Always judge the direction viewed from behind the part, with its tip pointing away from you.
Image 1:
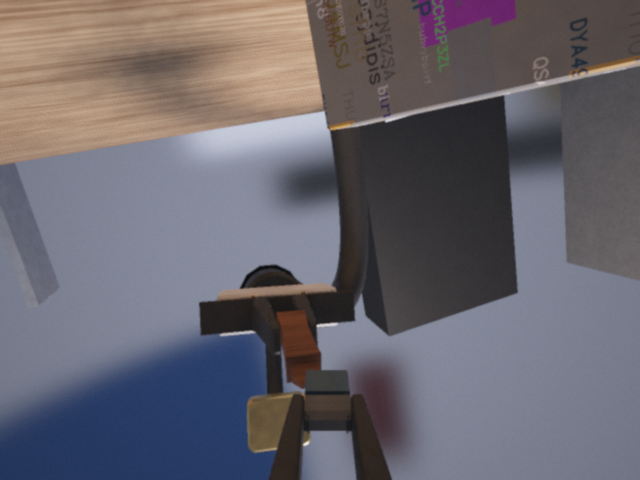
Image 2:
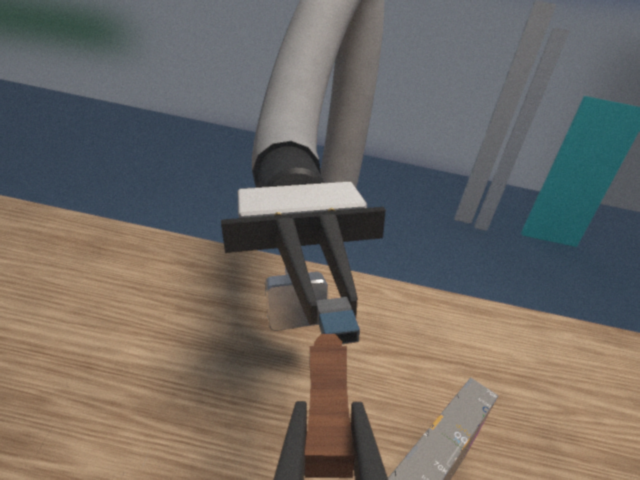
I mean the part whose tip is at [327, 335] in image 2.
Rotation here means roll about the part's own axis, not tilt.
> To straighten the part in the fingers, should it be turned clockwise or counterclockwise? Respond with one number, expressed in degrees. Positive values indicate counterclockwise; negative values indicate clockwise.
0
